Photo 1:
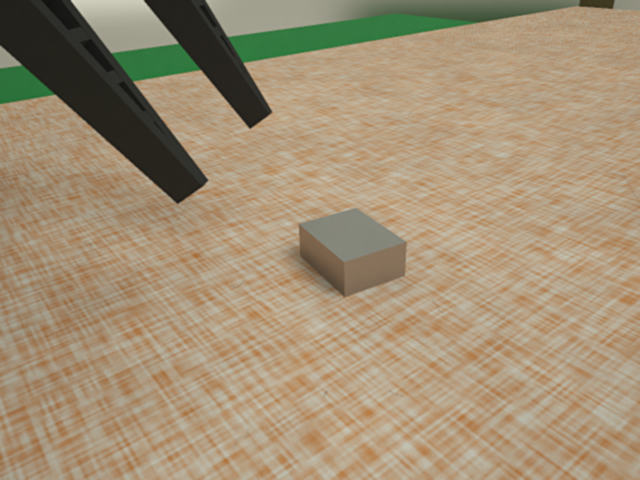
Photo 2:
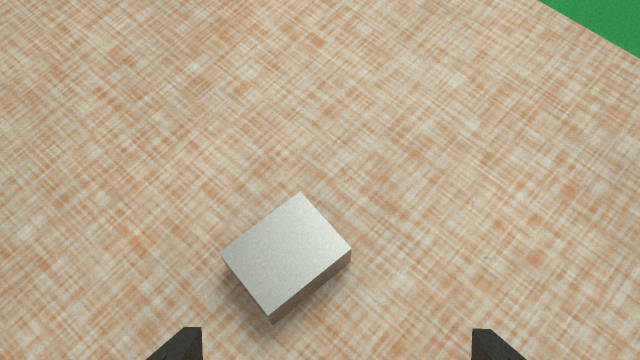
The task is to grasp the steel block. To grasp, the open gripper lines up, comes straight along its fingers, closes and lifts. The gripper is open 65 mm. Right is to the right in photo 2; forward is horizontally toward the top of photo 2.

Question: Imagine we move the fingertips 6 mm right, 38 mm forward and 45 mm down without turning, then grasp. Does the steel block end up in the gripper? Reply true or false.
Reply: false

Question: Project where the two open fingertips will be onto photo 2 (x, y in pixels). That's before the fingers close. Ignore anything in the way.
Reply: (256, 257) and (446, 257)

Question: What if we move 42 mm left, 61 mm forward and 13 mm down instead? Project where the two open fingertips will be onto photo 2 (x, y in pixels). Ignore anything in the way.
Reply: (95, 153) and (303, 152)
